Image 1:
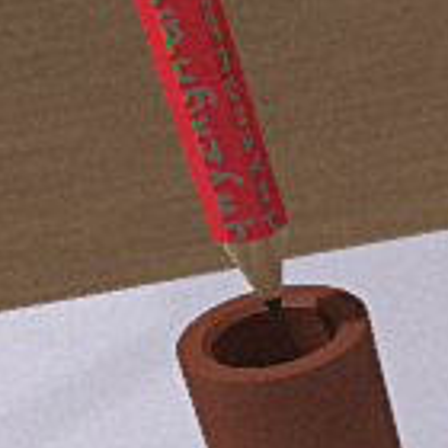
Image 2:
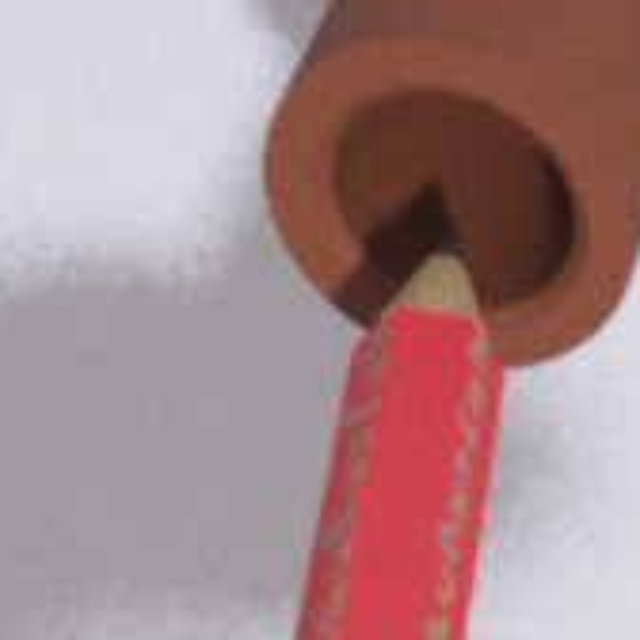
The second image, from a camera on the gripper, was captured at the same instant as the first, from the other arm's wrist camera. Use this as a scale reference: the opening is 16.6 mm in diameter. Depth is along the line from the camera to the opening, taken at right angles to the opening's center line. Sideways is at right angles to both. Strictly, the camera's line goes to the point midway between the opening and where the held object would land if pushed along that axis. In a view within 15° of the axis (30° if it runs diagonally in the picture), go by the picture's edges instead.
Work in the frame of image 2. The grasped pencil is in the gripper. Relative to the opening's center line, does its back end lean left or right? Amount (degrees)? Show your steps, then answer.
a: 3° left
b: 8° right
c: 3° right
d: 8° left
Leading end at (450, 245)
30 mm back along its center line: (394, 561)
If it were straight, that would be at (328, 535)
The difference has a component of 70.6 px right
At about 17.27 px/mm, that's 70.6 / 17.27 = 4.1 mm
Its back end leans asin(4.1 / 30) = 8° that way, so its leading end points left
So: b
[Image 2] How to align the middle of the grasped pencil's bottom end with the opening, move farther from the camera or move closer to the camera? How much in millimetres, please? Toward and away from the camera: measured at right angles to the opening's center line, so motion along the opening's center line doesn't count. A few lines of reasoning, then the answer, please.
Image 2: leading end at (450, 245), opening at (450, 213)
Image 1: leading end at (277, 316), opening at (272, 331)
Let g be the gap along the axis, d the offset away from image 2's camera, and s the offset to the right in image 2
s ≈ 0.8 mm
In image 2 it looks 1.9 mm out along the axis: 0.61 g + 0.79 d = 1.9
In image 1 it looks 1.7 mm out along the axis: 0.89 g + 0.09 d + 0.45 s = 1.7
Solving: g = 1.4 mm, d = 1.3 mm
So: 1.3 mm closer
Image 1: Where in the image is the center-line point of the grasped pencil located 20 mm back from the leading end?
(231, 170)
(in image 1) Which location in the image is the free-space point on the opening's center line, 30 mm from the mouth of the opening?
(210, 115)
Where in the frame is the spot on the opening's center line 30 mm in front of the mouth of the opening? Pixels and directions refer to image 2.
(328, 500)
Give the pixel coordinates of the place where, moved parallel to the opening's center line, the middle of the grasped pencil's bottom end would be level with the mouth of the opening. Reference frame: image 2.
(455, 233)
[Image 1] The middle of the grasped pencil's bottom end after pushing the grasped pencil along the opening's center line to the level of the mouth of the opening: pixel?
(280, 325)
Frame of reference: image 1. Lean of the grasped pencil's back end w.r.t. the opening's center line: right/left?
Left
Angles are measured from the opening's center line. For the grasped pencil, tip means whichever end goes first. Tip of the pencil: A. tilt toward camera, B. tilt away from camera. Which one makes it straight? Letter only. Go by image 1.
B
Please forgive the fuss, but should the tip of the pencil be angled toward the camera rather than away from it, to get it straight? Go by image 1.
No
